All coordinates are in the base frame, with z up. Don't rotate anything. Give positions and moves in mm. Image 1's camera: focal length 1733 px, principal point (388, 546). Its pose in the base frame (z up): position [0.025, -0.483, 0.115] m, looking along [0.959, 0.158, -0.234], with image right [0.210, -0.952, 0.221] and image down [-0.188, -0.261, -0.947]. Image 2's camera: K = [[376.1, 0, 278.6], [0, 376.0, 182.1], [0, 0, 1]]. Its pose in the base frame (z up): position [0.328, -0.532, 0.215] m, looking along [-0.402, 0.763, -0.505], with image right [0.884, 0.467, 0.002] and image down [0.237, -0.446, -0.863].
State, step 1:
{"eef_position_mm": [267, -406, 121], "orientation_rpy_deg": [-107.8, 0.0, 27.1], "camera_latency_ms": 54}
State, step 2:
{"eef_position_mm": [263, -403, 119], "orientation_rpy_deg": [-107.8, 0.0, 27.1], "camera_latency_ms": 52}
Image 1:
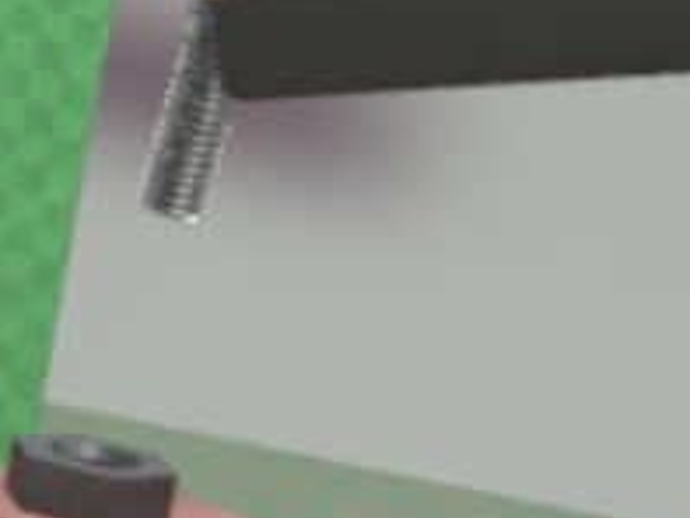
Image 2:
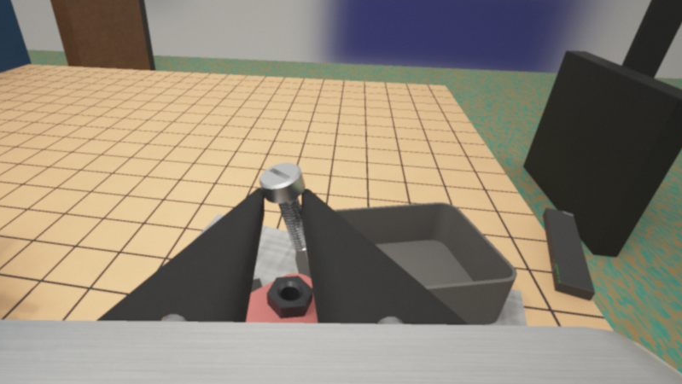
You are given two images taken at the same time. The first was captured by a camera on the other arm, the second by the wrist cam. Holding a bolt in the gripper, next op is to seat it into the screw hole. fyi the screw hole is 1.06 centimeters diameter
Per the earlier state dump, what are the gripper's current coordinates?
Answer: [263, -403, 119]
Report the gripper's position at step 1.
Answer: [267, -406, 121]
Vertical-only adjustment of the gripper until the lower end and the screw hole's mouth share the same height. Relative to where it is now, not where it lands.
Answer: [0, 0, -37]
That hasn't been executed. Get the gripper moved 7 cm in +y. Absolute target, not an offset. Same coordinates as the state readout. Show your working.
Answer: Now at [263, -403, 119]
Move by [0, 70, 0]
x: 263 + 0 = 263
y: -403 + 70 = -333
z: 119 + 0 = 119
Final answer: [263, -333, 119]
